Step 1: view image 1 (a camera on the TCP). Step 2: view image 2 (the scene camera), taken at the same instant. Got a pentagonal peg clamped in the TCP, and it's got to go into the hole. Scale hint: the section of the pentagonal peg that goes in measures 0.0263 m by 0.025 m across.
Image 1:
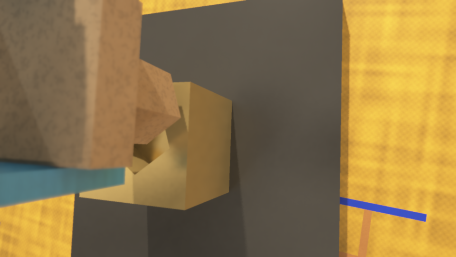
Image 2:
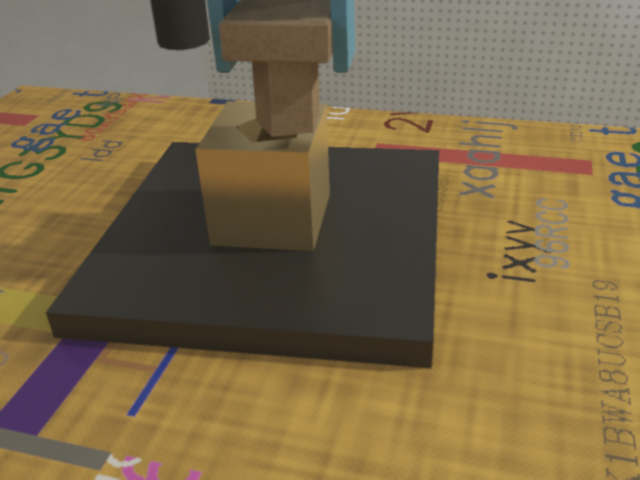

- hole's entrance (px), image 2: (271, 127)
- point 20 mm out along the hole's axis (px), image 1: (98, 131)
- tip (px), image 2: (289, 123)
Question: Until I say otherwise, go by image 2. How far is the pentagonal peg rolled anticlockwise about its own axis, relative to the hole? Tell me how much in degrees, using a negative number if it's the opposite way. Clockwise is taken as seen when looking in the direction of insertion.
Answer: 0.0
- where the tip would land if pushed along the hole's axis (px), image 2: (290, 138)
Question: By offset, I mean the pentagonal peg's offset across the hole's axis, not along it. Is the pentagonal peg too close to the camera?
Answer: Yes.
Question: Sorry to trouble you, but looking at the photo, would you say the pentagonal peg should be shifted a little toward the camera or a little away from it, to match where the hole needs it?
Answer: away
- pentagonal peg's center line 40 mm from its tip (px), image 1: (50, 79)
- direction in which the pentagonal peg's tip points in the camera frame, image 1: [0.35, 0.08, 0.93]
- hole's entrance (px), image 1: (136, 134)
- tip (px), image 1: (149, 105)
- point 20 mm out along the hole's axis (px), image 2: (267, 82)
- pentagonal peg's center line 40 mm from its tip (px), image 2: (284, 24)
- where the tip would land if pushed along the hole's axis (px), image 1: (159, 108)
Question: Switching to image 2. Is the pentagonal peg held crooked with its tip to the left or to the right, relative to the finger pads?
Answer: left
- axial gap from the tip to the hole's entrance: 7 mm
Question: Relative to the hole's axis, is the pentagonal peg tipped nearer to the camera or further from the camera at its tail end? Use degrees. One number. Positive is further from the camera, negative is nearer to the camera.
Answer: -0.2
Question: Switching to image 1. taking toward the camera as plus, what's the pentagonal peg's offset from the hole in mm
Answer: +8 mm
